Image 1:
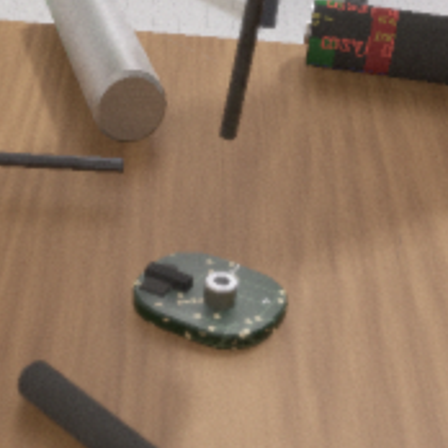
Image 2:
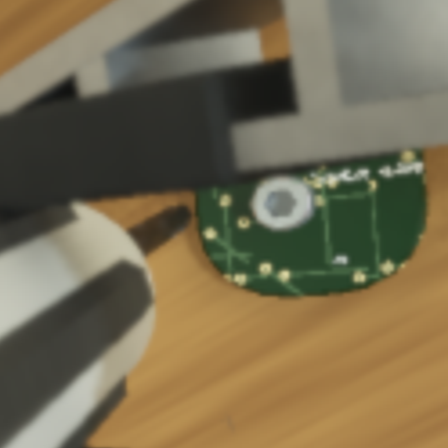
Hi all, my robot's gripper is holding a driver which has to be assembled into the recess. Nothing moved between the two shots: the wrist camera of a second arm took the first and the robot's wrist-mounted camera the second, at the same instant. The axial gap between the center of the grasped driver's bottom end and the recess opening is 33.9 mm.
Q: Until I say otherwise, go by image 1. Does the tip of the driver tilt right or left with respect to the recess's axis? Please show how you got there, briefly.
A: Tip at x=227, y=137
10 mm back along its center line: x=238, y=84
If it were straight, that would be at x=233, y=85
The difference has a component of 5.2 px right
At about 5.49 px/mm, that's 5.2 / 5.49 = 0.9 mm
Its rear end leans asin(0.9 / 10) = 5° that way, so its tip points left
So: left
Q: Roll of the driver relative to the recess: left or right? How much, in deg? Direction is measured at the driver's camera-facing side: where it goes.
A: Can't tell exactly from this view: probably between 5 degrees left and 29 degrees right. A closer look or another angle would help.
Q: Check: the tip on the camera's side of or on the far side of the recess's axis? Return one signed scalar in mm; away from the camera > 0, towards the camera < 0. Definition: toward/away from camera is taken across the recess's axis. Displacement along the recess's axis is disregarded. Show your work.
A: Tip at x=227, y=137, recess at x=221, y=280
Gap along the axis ≈ 33.9 mm
Pushed straight in, it lands at x=211, y=292
Its miss has a component of 12.4 px towards the camera
Scale that way ≈ 2.65 px/mm
Offset = 12.4 / 2.65 = 4.7 mm
So: -4.7
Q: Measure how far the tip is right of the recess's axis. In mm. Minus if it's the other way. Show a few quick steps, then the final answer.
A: Tip at x=227, y=137, recess at x=221, y=280
Gap along the axis ≈ 33.9 mm
Pushed straight in, it lands at x=211, y=292
Its miss has a component of 9.2 px left
Scale that way ≈ 4.76 px/mm
Offset = 9.2 / 4.76 = 1.9 mm
So: -1.9
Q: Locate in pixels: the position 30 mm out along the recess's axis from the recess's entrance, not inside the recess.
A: x=236, y=146
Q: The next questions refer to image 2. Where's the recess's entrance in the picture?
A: x=280, y=203
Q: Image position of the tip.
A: x=179, y=216
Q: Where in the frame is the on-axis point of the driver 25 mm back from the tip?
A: x=150, y=234
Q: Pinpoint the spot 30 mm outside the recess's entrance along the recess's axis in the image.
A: x=232, y=209
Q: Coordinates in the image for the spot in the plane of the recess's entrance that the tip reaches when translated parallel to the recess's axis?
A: x=238, y=208
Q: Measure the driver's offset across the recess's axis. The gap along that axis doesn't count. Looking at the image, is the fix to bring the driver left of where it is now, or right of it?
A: The fix is to bring it right.
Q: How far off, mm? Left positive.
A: 5.0 mm
